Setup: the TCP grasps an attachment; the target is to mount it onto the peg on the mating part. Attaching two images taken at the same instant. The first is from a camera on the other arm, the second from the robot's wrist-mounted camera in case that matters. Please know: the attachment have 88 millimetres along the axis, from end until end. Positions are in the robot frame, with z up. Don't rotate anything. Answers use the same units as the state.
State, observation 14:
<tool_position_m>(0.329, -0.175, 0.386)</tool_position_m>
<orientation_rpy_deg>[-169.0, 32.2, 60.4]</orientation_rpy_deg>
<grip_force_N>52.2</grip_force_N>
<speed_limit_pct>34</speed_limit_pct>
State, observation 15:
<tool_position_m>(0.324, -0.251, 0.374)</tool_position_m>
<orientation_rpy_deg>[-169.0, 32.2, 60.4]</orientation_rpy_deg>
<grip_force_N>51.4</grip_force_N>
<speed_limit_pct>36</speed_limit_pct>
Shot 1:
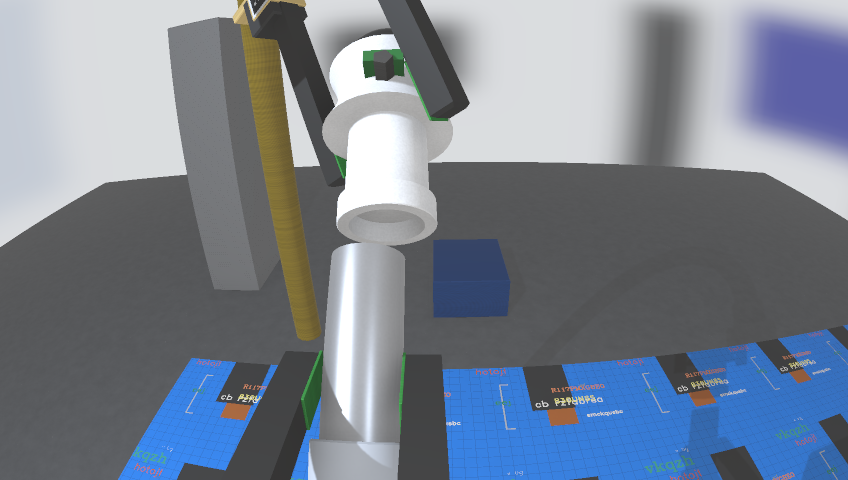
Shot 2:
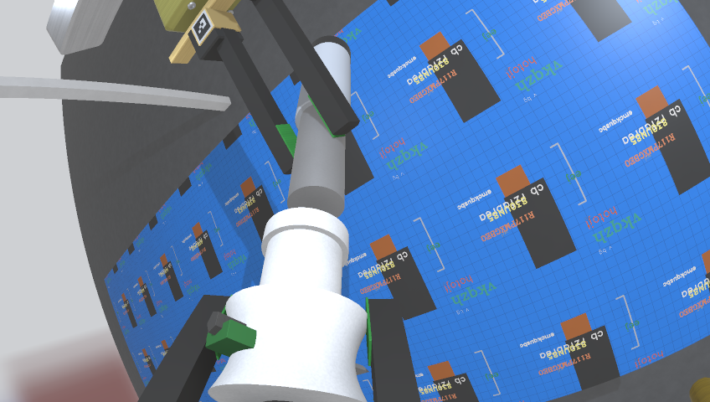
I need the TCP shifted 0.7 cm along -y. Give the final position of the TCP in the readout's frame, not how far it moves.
(0.324, -0.258, 0.374)
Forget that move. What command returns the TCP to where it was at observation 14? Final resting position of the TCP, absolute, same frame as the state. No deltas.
(0.329, -0.175, 0.386)
